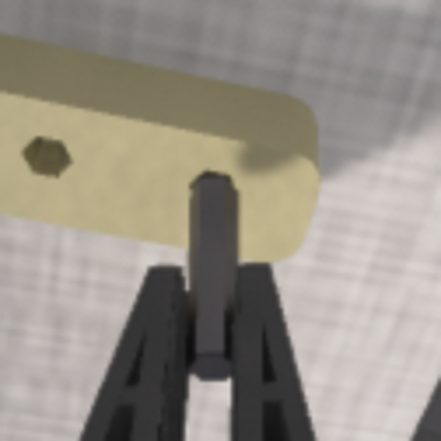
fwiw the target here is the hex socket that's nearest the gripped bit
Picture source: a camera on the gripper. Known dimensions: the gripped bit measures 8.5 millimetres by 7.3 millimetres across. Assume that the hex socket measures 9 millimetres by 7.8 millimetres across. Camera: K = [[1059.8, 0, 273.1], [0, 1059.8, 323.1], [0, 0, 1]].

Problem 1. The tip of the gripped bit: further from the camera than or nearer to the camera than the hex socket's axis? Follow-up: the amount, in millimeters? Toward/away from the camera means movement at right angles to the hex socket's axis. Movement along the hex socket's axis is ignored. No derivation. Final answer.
3.1 mm nearer
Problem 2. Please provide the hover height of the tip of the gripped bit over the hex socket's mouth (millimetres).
4.6
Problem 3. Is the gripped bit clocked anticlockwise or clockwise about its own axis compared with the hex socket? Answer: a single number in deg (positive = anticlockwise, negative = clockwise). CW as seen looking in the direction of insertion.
16
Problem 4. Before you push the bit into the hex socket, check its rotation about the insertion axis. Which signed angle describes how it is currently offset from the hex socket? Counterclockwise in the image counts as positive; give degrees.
+16°
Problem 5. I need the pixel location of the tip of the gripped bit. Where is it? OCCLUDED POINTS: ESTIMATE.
[214, 190]
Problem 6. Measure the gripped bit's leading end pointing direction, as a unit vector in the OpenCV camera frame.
[-0.03, -0.78, 0.62]
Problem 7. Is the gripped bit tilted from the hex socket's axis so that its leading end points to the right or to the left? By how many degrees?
2° left
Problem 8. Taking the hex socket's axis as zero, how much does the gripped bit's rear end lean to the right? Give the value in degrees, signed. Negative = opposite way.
2
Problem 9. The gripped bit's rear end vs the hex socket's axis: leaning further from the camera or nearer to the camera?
further
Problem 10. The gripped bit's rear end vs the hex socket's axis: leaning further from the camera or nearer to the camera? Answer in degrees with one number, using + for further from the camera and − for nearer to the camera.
9
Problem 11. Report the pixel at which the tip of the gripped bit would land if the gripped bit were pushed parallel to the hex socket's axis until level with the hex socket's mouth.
[215, 175]
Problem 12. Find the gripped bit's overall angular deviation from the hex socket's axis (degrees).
9
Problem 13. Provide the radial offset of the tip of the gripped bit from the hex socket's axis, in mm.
3.1
